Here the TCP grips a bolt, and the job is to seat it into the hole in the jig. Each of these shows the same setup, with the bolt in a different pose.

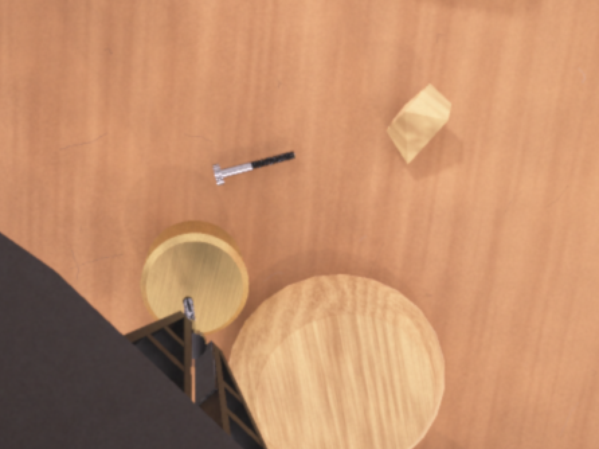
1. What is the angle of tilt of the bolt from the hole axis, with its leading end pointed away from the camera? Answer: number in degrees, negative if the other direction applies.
0
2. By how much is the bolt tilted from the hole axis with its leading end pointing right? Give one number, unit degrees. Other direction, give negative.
-3
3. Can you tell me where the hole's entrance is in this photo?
(187, 301)

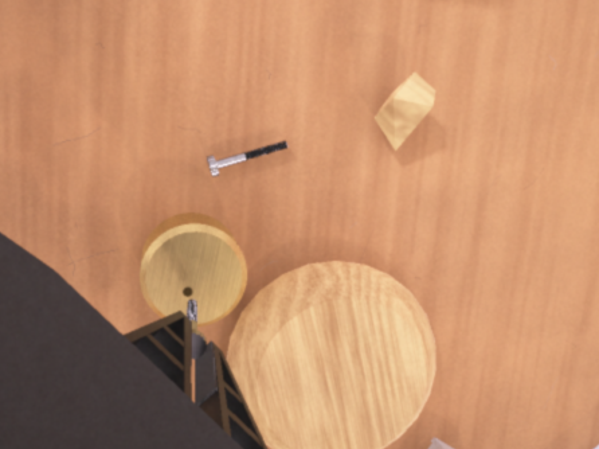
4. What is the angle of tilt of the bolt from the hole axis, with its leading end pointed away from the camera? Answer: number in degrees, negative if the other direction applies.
0
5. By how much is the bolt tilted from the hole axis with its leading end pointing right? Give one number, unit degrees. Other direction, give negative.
4
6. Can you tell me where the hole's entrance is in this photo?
(187, 291)

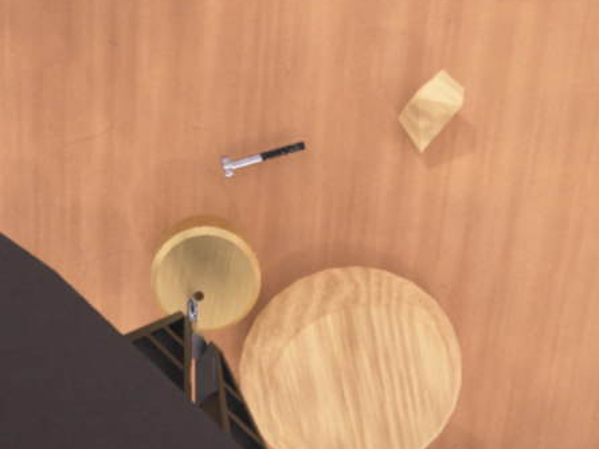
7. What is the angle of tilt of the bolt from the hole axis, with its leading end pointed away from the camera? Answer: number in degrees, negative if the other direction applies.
0
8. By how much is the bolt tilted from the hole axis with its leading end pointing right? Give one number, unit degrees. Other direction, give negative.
0
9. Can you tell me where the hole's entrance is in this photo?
(199, 296)

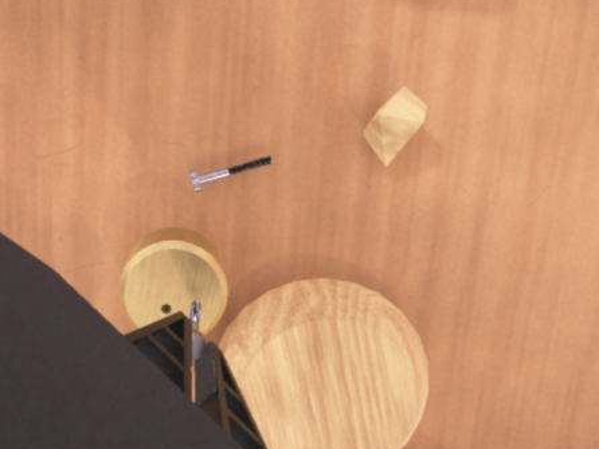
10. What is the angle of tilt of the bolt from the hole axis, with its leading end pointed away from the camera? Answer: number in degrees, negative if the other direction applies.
1
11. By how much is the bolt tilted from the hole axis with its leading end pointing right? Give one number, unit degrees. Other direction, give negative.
3
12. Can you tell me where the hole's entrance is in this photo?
(166, 308)

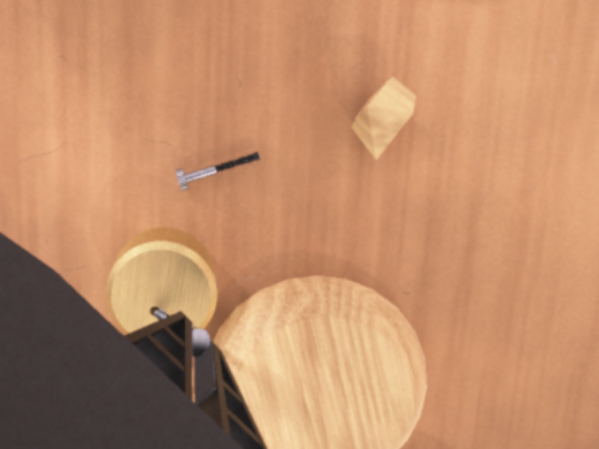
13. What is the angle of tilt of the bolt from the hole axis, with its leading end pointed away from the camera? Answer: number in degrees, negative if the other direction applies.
11
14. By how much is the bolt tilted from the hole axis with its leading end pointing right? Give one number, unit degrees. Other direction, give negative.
-23
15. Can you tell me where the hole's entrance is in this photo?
(154, 311)
